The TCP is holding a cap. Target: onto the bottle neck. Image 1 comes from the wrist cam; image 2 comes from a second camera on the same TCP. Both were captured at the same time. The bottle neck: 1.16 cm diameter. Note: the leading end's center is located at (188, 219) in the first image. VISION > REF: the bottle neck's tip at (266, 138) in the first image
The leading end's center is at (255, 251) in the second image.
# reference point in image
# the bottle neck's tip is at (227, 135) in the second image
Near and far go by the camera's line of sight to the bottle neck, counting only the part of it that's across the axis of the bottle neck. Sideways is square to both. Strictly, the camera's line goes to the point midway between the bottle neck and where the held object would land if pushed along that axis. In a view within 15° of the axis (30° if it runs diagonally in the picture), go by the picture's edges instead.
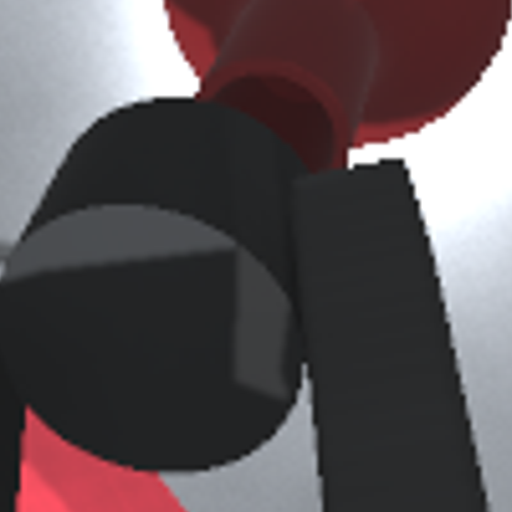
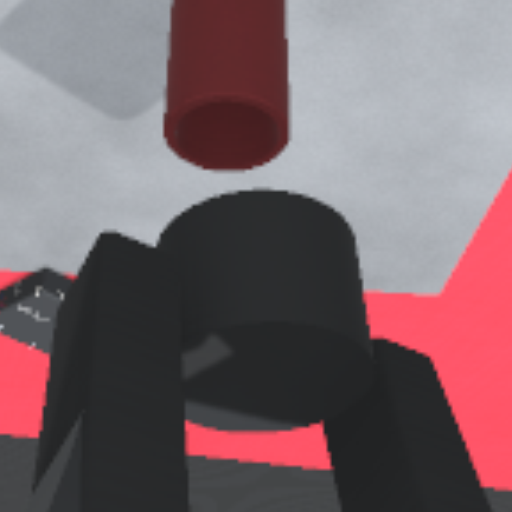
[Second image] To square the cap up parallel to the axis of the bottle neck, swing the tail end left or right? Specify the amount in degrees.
left, 2 degrees
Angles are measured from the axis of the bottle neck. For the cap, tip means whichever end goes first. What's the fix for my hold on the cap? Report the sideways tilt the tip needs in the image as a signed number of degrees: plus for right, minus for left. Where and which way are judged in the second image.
2°
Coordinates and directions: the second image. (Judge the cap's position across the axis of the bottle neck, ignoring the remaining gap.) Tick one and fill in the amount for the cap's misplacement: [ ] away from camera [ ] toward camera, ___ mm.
Away from camera, 1.5 mm
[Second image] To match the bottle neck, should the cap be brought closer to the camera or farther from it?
Closer
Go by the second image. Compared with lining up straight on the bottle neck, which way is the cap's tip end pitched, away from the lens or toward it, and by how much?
Away from the lens, 5°
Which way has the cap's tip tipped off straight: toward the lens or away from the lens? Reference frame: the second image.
Away from the lens, by 5°.
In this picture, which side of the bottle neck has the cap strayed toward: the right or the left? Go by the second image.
It has strayed toward the right.
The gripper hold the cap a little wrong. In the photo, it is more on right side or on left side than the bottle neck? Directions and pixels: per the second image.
Right side
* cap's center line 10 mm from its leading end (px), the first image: (153, 317)
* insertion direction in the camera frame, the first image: [0.24, -0.26, 0.93]
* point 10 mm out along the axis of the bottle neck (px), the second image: (225, 227)
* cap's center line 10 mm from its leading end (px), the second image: (262, 354)
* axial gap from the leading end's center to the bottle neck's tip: 11.5 mm
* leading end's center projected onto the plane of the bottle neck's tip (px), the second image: (254, 145)
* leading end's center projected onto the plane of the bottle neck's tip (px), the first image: (225, 144)
